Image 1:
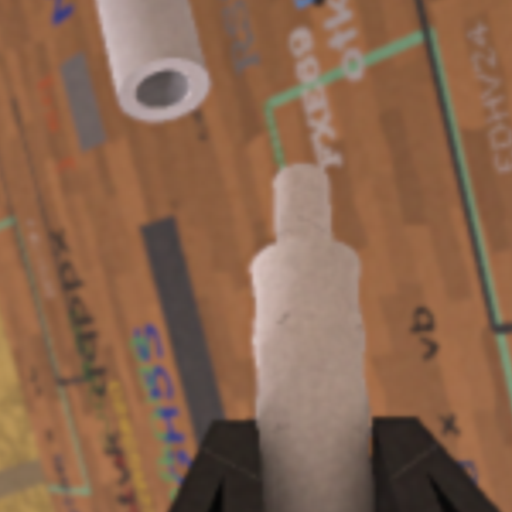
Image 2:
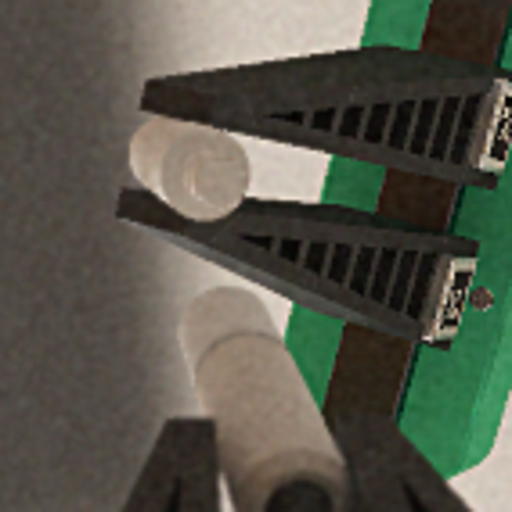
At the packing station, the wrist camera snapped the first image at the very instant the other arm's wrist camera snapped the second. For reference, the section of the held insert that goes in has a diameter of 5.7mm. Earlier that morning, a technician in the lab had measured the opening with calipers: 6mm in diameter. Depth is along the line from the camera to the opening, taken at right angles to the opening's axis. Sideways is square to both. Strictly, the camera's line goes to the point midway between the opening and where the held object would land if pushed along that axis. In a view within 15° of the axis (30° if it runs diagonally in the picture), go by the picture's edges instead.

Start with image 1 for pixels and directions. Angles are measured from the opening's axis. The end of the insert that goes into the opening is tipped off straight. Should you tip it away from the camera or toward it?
toward
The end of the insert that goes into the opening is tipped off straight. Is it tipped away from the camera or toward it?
away
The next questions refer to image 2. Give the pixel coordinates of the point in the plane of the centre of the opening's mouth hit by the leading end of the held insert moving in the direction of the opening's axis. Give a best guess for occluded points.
[241, 220]
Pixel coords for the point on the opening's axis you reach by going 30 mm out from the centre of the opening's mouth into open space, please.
[188, 237]
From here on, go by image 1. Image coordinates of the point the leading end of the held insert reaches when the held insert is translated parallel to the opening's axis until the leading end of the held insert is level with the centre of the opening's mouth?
[272, 81]
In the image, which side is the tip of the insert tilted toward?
Right
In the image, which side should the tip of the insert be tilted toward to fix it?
Left
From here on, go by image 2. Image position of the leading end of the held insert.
[221, 183]
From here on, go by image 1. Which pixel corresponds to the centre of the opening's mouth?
[163, 90]
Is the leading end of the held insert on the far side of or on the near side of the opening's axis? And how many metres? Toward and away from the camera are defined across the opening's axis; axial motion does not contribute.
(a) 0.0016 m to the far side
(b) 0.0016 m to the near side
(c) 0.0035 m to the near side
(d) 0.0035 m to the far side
d
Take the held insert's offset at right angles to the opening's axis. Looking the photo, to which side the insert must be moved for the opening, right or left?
Left
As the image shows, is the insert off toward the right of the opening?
Yes
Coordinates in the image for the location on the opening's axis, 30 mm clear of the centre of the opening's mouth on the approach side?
[221, 331]
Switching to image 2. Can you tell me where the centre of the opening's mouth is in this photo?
[225, 329]
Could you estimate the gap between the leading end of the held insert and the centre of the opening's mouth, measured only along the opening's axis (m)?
0.0132 m
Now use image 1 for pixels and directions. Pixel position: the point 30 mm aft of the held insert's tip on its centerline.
[313, 438]
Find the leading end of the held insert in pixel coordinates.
[301, 179]
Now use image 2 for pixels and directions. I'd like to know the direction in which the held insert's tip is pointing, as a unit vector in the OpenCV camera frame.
[0.15, 0.25, -0.96]
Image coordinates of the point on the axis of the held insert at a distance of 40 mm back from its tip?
[171, 156]
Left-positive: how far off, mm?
-6.3 mm
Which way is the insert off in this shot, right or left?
It's off to the right.
